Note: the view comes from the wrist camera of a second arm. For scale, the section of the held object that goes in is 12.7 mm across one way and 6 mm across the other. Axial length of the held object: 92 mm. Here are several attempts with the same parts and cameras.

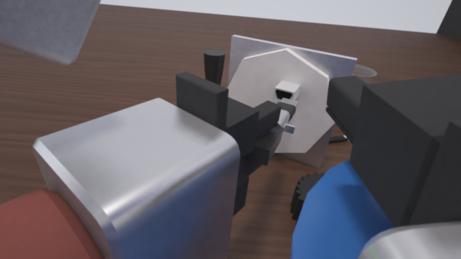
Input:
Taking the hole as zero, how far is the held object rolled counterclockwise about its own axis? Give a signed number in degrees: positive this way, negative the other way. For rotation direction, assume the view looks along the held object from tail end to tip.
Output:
0
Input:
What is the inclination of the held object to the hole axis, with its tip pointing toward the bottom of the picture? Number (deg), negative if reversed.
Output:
+6
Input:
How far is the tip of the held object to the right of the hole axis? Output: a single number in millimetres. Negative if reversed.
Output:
+9.0
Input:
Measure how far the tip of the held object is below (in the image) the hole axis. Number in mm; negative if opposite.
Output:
+0.5
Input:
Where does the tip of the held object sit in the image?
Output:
(289, 102)
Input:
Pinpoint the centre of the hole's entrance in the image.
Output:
(283, 95)
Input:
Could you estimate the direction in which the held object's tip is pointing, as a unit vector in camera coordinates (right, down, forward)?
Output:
[0.39, -0.37, 0.84]
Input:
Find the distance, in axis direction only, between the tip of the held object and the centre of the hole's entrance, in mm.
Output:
11.1

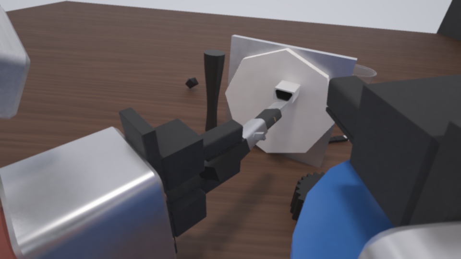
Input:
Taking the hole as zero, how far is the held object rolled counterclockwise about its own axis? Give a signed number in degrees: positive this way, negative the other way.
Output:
+24
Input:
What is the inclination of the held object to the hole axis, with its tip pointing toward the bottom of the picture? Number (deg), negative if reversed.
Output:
-5
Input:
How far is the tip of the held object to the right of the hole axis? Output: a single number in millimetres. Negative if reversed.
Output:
+4.6
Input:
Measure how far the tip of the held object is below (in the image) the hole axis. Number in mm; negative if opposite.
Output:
+0.5
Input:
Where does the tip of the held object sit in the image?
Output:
(281, 105)
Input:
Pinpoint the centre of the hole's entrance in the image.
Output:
(283, 95)
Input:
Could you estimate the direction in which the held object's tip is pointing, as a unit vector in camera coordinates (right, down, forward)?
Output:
[0.58, -0.47, 0.66]
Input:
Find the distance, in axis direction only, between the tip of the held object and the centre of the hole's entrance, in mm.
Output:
18.4

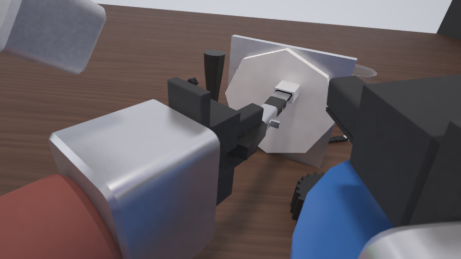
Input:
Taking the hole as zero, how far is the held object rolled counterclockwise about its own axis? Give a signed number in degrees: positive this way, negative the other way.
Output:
0
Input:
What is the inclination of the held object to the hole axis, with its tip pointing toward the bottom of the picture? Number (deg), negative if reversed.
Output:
0
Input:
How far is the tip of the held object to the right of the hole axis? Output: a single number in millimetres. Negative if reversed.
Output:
0.0
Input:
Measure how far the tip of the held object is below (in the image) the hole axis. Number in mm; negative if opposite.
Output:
0.0
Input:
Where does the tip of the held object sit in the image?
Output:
(283, 95)
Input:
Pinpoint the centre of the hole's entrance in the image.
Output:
(283, 95)
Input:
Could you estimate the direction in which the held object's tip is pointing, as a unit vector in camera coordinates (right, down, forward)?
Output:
[0.46, -0.44, 0.77]
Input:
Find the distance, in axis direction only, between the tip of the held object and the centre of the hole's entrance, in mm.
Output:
0.1

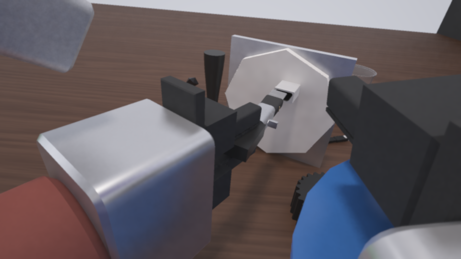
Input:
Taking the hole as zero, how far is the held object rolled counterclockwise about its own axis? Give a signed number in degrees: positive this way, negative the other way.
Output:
-3
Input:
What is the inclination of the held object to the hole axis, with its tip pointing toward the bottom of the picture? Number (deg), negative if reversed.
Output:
0
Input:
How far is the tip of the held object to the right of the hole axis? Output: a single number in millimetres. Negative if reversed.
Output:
-2.7
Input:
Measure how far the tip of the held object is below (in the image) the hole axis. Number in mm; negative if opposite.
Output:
-2.0
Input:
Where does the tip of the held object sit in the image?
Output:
(279, 94)
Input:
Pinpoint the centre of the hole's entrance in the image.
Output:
(283, 95)
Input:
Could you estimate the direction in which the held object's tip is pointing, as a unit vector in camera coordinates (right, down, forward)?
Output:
[0.42, -0.45, 0.78]
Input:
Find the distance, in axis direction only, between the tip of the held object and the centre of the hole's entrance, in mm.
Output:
3.7

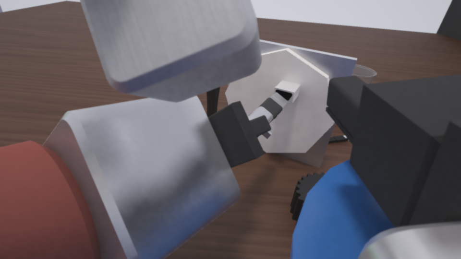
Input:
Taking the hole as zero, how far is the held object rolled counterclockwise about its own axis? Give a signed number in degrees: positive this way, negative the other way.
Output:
-25
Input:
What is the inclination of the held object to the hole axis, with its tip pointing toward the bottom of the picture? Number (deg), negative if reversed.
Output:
0
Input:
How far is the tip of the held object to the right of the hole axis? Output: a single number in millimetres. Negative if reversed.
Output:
+0.2
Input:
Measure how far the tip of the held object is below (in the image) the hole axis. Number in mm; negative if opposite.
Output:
-0.1
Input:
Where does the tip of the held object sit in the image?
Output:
(280, 99)
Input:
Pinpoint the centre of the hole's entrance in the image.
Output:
(283, 95)
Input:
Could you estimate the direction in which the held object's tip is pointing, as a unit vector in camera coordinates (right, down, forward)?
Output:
[0.49, -0.43, 0.76]
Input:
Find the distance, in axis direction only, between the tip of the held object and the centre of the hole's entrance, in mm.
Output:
8.6

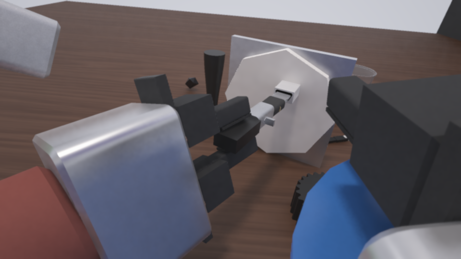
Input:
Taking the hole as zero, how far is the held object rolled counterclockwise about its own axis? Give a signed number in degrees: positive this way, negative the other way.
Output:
+1
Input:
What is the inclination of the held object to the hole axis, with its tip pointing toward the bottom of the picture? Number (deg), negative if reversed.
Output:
+3
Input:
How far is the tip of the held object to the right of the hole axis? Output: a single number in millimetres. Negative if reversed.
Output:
+0.7
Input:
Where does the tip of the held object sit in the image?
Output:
(283, 96)
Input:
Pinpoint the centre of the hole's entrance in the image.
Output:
(283, 95)
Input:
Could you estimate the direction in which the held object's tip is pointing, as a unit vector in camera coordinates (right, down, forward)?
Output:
[0.52, -0.38, 0.76]
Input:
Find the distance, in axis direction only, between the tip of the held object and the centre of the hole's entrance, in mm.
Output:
2.3

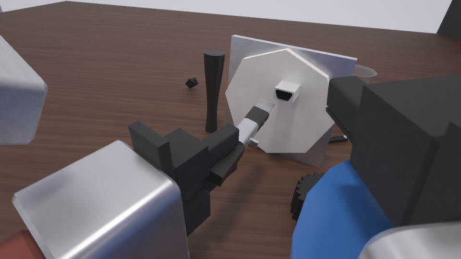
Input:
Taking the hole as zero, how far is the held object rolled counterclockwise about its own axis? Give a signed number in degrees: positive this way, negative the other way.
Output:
-11
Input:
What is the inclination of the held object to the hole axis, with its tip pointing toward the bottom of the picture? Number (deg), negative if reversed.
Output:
-6
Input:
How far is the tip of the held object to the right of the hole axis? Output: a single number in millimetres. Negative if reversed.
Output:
-9.4
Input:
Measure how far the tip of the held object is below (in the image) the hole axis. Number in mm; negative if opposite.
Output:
+4.7
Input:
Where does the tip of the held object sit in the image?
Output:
(267, 104)
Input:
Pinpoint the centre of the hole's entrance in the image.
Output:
(283, 95)
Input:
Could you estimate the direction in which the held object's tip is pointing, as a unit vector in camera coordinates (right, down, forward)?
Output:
[0.46, -0.53, 0.71]
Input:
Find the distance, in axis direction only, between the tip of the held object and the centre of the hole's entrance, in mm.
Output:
12.5

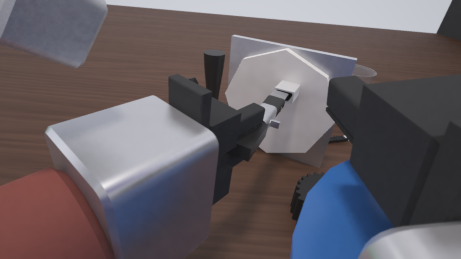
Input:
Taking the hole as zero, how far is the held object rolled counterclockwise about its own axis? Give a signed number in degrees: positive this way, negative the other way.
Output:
-3
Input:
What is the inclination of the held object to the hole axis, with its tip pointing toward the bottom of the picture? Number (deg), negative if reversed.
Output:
0
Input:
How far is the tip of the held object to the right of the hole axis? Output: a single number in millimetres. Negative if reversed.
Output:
-1.7
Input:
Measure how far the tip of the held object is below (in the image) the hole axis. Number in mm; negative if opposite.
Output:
-1.1
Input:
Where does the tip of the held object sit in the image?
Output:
(280, 94)
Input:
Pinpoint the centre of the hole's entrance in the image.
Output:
(283, 95)
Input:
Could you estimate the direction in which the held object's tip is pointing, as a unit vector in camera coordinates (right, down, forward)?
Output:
[0.42, -0.45, 0.79]
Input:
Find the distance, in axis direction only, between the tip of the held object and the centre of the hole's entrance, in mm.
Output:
1.7
